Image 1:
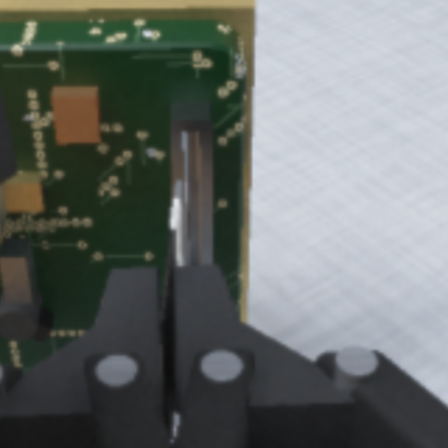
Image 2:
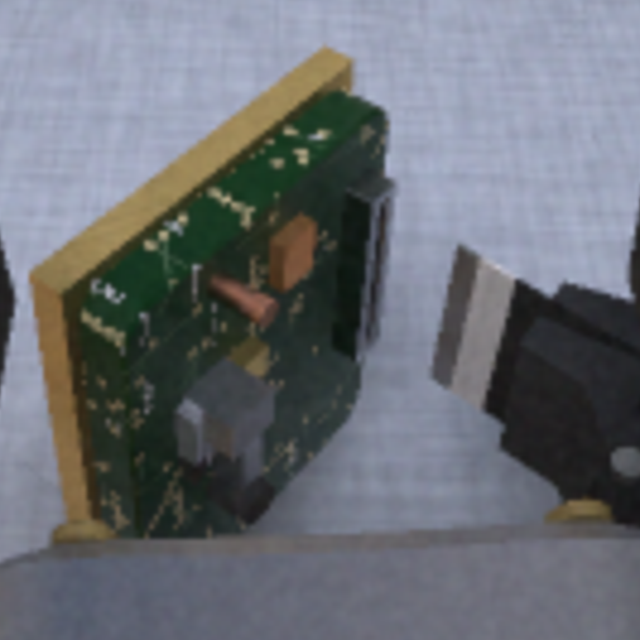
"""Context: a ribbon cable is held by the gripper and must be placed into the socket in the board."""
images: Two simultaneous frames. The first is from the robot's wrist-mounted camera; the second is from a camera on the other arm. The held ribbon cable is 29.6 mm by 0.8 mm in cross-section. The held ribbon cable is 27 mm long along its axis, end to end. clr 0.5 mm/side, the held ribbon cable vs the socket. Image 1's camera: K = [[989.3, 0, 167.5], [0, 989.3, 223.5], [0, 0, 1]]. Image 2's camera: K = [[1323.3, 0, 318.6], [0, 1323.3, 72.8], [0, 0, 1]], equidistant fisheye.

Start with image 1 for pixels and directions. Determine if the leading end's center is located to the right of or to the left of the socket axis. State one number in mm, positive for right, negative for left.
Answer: -1.6
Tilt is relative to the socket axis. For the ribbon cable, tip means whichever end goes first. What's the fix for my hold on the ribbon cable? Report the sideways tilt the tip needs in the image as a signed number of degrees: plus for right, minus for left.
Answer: -3°
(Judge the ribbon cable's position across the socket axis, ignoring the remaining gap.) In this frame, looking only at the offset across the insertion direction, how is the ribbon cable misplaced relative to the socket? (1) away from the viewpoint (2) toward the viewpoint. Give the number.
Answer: 2
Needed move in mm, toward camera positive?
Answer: -1.7 mm
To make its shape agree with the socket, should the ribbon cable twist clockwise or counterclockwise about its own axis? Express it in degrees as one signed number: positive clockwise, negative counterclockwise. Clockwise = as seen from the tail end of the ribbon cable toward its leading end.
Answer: 0
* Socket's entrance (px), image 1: [193, 212]
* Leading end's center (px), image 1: [181, 258]
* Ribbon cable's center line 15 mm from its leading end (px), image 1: [172, 331]
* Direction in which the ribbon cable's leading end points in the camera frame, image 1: [0.09, -0.66, 0.75]
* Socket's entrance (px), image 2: [376, 276]
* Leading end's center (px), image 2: [443, 313]
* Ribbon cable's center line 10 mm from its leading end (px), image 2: [499, 347]
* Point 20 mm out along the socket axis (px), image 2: [487, 336]
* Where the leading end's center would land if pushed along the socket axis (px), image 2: [371, 274]
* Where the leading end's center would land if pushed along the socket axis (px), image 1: [183, 203]
